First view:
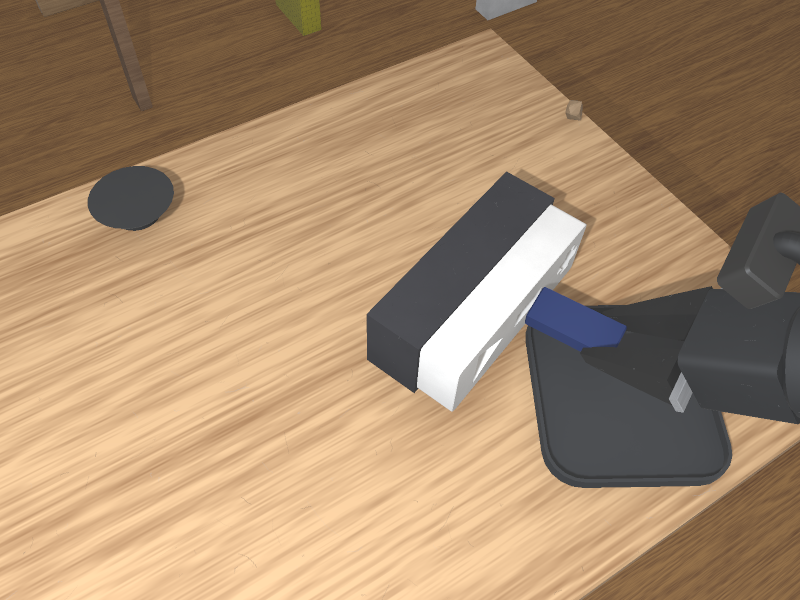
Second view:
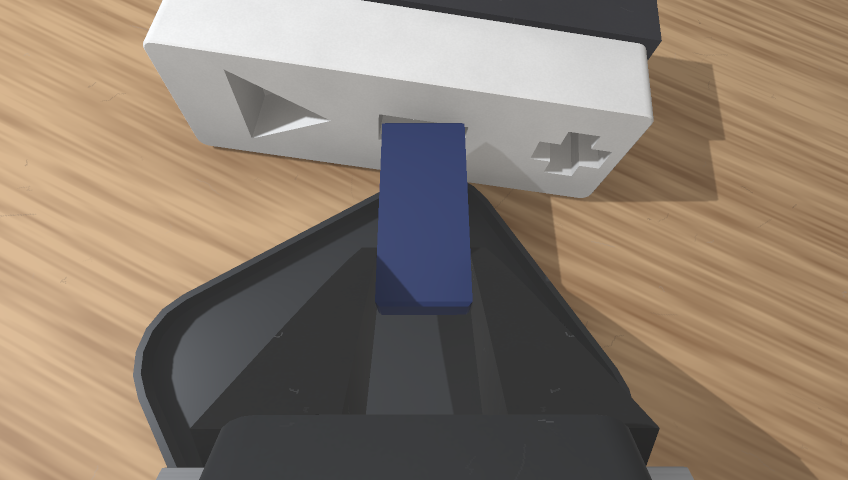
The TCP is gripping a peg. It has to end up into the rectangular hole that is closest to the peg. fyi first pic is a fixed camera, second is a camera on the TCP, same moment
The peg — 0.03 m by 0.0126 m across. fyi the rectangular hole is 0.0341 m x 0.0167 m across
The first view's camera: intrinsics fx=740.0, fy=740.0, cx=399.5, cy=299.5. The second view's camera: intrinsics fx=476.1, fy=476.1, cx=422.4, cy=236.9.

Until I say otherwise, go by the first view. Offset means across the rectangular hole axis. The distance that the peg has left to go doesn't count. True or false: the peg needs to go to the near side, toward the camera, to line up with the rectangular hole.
False
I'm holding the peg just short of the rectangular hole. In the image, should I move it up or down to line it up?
down
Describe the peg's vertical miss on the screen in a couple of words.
Too far up
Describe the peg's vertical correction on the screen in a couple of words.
Move it down
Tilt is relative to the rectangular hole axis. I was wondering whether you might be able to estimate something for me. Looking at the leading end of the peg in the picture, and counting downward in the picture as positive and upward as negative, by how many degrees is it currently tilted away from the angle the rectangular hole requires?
+6°
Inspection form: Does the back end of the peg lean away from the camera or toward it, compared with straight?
The back end leans 3° away from the camera.
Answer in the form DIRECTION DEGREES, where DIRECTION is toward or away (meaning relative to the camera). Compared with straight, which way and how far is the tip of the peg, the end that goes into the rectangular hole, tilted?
toward 3
